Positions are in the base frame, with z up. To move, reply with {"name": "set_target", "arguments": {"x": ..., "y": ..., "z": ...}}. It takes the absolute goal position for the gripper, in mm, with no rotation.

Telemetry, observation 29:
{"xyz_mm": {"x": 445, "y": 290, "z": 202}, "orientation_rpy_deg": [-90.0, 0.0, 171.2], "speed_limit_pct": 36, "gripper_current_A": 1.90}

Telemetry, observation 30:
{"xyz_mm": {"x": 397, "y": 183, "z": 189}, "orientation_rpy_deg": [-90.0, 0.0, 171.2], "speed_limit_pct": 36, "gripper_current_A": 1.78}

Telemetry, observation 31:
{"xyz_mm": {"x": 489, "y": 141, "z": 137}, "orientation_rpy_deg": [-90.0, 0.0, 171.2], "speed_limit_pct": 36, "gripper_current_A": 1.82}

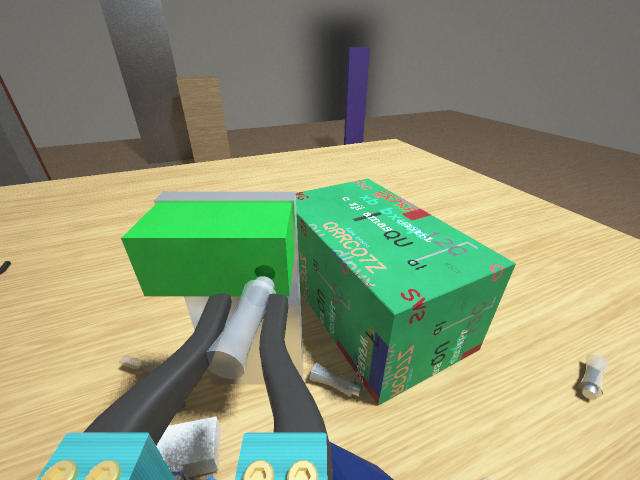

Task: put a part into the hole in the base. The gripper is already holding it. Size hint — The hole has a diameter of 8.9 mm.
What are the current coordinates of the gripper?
{"x": 489, "y": 141, "z": 137}
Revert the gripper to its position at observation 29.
{"name": "set_target", "arguments": {"x": 445, "y": 290, "z": 202}}
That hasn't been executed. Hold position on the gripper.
{"name": "set_target", "arguments": {"x": 489, "y": 141, "z": 137}}
